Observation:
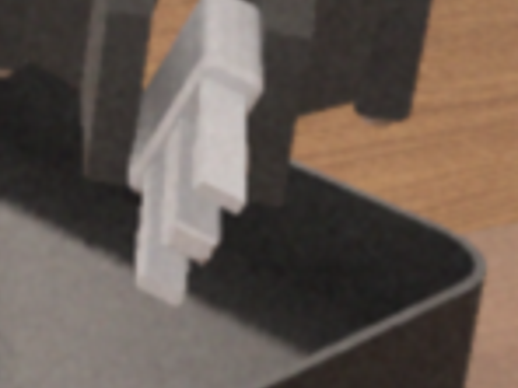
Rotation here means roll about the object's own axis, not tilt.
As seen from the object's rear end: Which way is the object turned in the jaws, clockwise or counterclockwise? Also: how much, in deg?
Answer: 21 degrees counterclockwise
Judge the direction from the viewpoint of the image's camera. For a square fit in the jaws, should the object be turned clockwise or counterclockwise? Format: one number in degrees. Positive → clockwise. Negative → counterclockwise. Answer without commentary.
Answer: -21
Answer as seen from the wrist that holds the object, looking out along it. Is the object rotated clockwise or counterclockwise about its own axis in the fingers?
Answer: counterclockwise
